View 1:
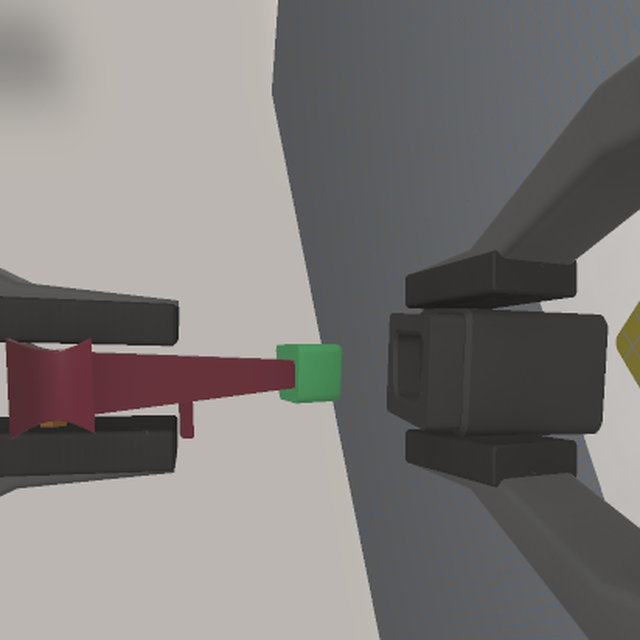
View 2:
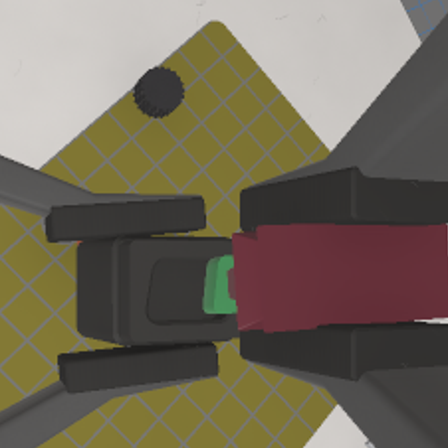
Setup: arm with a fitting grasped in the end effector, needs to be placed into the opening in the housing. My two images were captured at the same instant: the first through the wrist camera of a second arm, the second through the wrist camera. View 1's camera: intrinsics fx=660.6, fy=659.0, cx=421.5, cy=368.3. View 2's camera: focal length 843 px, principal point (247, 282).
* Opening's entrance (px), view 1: (406, 367)
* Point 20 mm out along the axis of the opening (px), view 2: (225, 291)
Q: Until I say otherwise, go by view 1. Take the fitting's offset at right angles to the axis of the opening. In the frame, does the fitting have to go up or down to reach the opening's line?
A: It has to go up in the frame.
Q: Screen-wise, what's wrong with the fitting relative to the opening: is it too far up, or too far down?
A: It's too far down on the screen.
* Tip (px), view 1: (329, 371)
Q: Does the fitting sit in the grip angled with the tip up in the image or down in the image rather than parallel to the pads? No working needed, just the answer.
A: Up
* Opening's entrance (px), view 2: (190, 290)
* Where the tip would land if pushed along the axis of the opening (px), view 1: (399, 372)
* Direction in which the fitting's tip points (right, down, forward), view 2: [-0.32, 0.03, 0.95]
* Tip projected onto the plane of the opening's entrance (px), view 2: (210, 283)
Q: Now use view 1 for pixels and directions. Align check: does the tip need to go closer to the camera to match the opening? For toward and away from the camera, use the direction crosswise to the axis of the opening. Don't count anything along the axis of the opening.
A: Yes
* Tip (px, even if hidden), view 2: (240, 284)
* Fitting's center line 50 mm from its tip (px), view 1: (78, 381)
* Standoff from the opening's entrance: 16.5 mm
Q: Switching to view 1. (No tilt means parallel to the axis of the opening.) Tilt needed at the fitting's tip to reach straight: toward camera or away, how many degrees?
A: Toward, 8°
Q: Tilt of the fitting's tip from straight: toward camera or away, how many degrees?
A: Away, 8°
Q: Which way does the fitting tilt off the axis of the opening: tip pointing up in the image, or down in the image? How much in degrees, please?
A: Up, 3 degrees
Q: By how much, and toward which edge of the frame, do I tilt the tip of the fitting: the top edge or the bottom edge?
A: 3° toward the bottom edge
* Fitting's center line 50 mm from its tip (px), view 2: (332, 275)
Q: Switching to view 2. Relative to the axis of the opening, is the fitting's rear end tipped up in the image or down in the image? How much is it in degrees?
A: Up, 2 degrees
